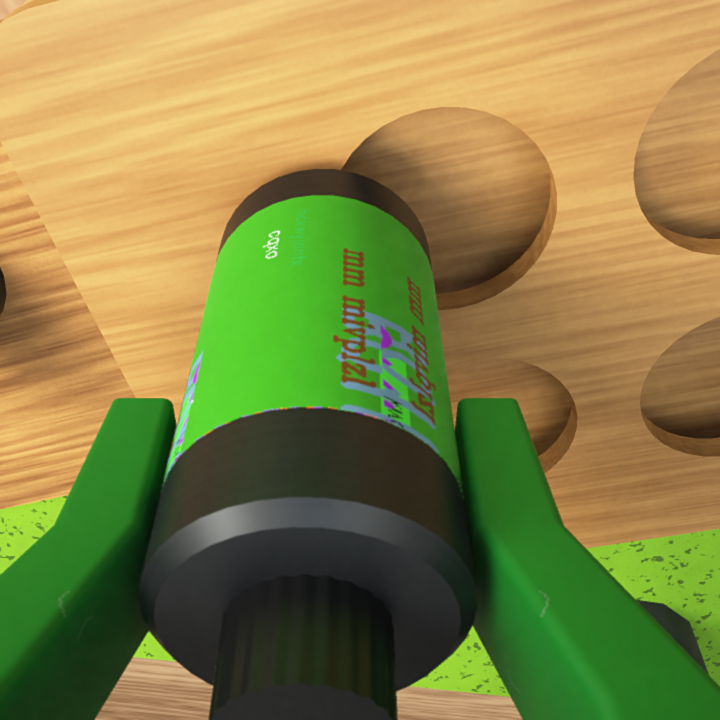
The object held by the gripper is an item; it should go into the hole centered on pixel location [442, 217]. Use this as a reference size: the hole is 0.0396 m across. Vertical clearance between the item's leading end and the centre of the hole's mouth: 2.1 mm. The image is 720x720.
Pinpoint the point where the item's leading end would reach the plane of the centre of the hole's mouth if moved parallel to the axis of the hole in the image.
(325, 253)
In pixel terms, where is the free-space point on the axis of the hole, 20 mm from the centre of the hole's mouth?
(453, 279)
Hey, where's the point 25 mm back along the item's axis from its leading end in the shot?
(321, 345)
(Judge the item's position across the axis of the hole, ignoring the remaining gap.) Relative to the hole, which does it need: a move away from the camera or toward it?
toward
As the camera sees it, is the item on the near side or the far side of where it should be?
the far side
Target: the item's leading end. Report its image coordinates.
(325, 259)
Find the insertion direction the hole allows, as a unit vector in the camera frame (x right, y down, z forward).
[0.00, -0.62, 0.78]
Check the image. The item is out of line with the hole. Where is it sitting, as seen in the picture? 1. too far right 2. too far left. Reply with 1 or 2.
2
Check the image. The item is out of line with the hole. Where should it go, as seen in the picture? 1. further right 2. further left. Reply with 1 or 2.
1
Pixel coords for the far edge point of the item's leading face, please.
(333, 333)
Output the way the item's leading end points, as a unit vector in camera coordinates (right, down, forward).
[0.00, -0.63, 0.78]
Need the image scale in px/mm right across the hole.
5.8
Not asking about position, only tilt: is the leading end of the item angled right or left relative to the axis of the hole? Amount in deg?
0°
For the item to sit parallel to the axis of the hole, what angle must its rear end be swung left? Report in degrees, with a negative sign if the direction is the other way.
0
